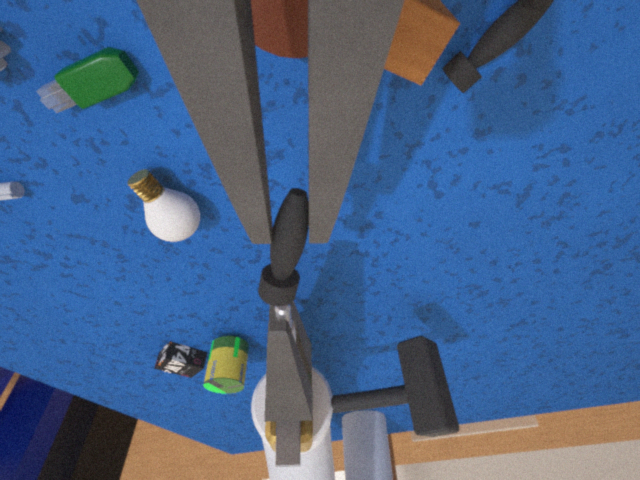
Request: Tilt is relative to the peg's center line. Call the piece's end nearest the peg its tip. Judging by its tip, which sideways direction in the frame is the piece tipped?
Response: Left
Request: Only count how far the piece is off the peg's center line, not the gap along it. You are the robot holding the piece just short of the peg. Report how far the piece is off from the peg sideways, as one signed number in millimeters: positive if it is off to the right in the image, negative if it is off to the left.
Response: -1.7 mm
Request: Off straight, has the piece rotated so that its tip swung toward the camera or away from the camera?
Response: Toward the camera
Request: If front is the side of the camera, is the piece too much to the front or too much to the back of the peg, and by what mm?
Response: Too much to the front, 1.4 mm.
